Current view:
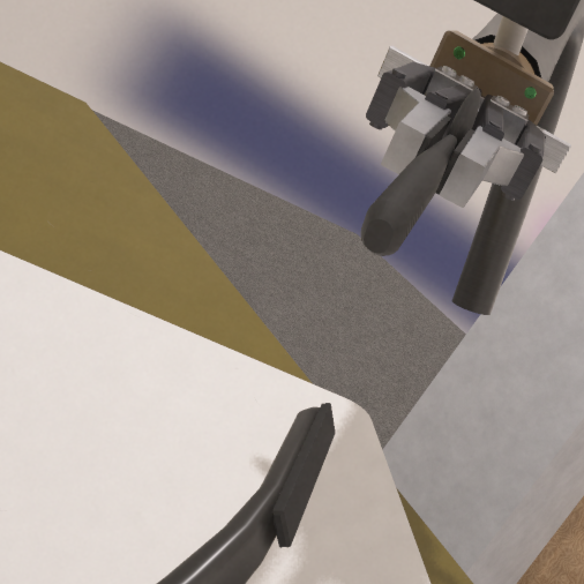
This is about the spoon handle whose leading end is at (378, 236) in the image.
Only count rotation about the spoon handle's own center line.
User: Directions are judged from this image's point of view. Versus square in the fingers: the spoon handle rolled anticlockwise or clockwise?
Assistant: Anticlockwise

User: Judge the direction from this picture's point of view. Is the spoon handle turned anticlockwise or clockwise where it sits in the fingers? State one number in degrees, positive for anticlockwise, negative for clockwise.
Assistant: 5

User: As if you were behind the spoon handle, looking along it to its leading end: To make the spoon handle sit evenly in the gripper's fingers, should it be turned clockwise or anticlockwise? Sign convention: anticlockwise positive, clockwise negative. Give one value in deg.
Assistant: 5
